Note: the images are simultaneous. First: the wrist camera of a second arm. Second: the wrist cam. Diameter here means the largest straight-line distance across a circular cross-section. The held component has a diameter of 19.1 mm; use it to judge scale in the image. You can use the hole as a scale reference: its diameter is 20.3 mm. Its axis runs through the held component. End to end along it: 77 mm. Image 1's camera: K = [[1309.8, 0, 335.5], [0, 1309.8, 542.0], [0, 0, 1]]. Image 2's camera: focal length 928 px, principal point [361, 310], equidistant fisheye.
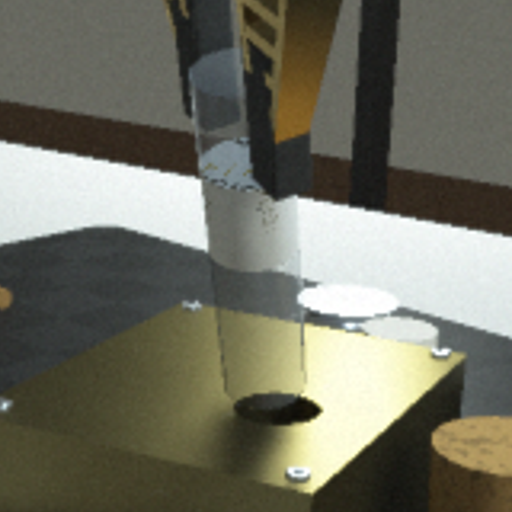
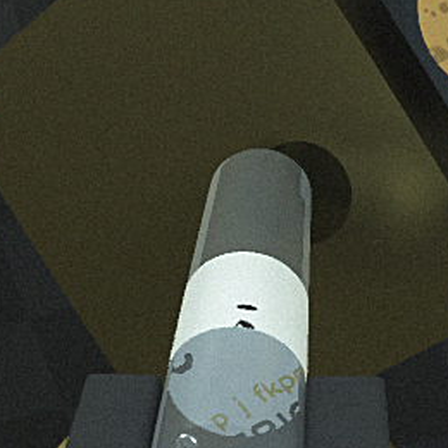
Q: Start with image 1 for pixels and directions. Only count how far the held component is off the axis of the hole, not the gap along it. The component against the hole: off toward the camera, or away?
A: away
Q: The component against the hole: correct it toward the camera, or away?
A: toward the camera
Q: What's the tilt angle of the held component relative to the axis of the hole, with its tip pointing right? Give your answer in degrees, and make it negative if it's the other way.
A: +5
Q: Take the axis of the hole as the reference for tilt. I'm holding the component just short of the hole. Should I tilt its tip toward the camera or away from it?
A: Toward the camera.
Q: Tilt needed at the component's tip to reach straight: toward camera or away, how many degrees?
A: Toward, 20°
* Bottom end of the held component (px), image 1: [265, 385]
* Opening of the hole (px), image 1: [278, 408]
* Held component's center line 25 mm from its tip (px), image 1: [258, 297]
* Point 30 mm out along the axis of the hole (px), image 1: [283, 279]
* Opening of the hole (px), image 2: [300, 193]
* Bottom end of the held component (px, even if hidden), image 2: [260, 192]
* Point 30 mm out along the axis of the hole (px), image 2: [247, 232]
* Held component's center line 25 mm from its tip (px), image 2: [251, 260]
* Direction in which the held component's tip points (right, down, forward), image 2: [-0.03, -0.56, 0.83]
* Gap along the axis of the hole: 3.2 mm
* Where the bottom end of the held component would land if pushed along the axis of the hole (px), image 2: [266, 189]
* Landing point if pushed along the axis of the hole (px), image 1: [265, 398]
